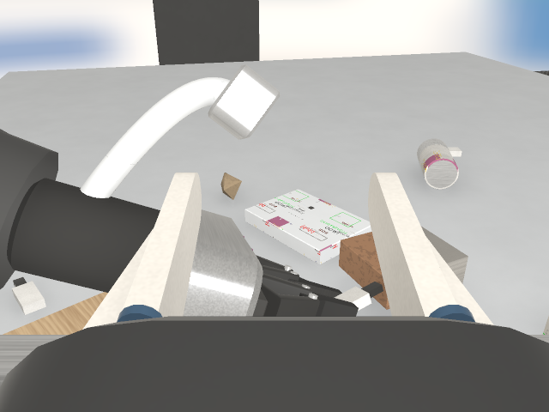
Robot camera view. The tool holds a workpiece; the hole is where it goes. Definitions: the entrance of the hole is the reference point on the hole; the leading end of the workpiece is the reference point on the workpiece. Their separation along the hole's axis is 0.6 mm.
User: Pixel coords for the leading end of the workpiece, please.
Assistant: [379, 286]
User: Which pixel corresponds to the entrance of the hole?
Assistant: [377, 283]
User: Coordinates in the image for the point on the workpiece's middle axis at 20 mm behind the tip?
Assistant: [351, 300]
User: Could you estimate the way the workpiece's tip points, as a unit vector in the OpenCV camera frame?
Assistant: [0.86, -0.37, 0.34]
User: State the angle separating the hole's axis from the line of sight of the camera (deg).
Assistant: 58 degrees
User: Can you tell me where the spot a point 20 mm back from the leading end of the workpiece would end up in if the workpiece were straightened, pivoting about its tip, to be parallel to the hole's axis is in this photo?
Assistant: [350, 295]
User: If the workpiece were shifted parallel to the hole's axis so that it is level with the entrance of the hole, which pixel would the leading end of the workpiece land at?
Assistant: [380, 285]
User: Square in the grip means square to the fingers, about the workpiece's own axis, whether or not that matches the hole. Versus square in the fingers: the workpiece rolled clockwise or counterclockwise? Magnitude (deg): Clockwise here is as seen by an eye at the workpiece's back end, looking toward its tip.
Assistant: Can't tell exactly from this view: somewhere between 18 degrees clockwise and 19 degrees counterclockwise. A closer look or another angle would help.
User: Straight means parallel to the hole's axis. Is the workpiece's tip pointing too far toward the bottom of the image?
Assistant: No
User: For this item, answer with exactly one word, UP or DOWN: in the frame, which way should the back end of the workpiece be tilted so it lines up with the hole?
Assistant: UP
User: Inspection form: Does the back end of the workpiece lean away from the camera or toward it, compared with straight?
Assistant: The back end leans 5° away from the camera.
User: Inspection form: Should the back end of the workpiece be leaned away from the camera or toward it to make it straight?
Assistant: The back end should be leaned 5° toward the camera.
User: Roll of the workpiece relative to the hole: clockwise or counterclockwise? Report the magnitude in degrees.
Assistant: Can't tell exactly from this view: probably between 6 degrees clockwise and 31 degrees counterclockwise. A closer look or another angle would help.
